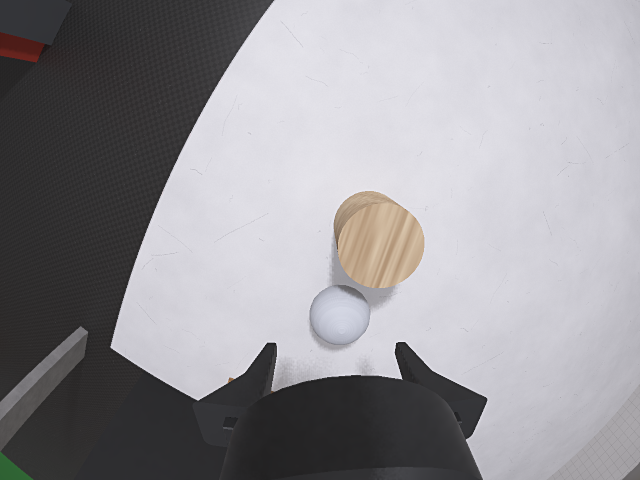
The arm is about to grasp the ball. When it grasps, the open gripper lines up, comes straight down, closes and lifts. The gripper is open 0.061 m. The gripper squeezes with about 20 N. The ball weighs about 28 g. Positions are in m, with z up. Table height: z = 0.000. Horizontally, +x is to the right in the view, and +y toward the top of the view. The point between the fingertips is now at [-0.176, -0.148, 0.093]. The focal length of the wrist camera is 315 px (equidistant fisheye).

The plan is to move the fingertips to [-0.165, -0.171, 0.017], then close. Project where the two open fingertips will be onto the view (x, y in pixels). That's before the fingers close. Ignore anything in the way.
[305, 314] and [384, 314]

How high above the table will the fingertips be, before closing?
0.017 m

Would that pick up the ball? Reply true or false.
true
